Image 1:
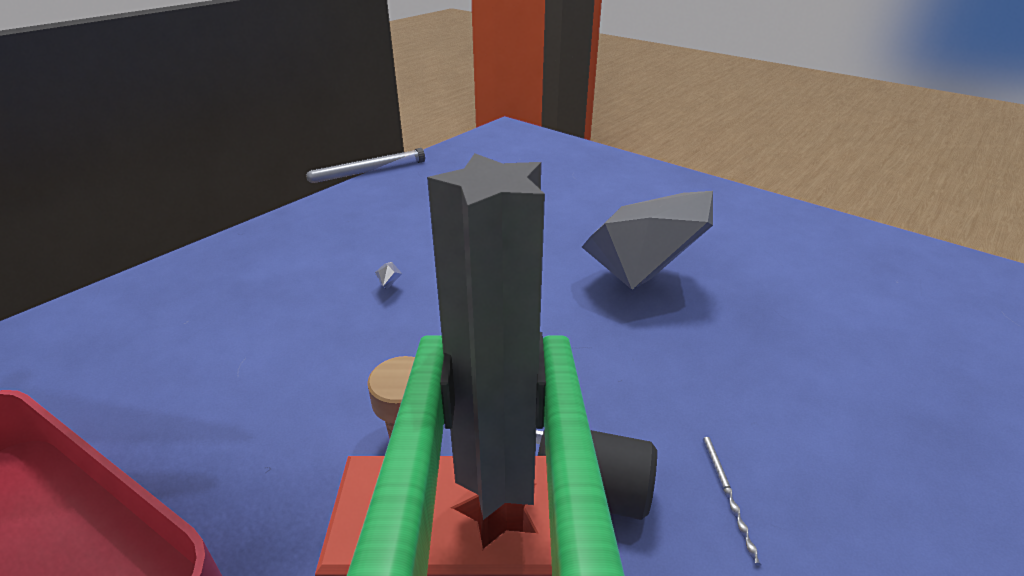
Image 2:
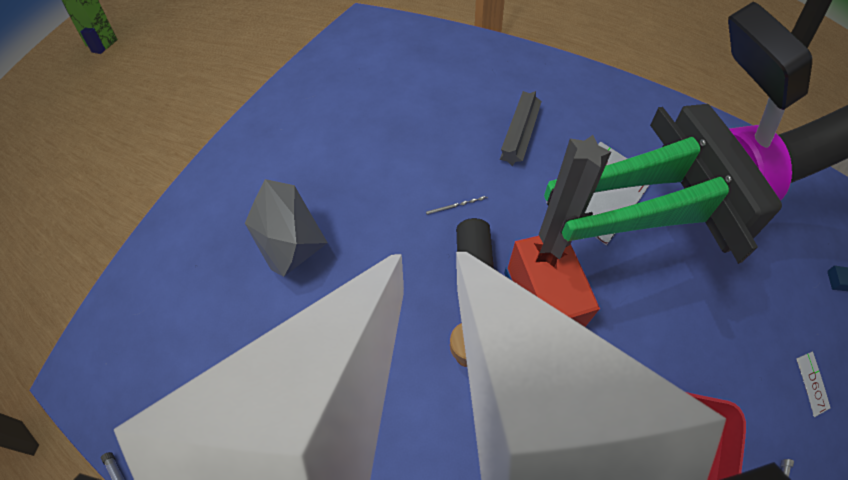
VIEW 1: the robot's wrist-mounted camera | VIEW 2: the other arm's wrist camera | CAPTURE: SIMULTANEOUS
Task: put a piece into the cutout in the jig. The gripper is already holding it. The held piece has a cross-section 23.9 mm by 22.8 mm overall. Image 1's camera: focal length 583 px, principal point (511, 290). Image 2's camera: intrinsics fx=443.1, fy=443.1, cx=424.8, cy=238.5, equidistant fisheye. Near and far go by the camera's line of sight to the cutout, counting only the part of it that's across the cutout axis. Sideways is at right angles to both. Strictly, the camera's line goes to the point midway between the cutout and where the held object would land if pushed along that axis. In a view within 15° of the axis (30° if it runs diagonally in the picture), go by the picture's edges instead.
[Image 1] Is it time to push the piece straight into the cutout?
Yes. It's lined up and straight, so push it straight in.
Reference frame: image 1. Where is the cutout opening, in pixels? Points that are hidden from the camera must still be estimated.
(498, 507)
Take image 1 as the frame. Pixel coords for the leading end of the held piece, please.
(498, 482)
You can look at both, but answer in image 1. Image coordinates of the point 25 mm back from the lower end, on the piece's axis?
(496, 424)
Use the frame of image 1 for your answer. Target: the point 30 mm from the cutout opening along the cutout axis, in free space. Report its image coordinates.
(497, 442)
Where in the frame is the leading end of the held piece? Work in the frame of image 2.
(552, 244)
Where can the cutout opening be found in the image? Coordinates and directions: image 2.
(549, 252)
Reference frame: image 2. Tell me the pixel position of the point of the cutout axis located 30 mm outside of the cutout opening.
(558, 230)
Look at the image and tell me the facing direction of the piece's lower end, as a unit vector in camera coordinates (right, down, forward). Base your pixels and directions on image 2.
[0.03, 0.53, 0.85]
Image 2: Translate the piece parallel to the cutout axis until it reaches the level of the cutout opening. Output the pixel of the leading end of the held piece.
(549, 253)
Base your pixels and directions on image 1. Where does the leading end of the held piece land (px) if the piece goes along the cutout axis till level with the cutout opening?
(498, 507)
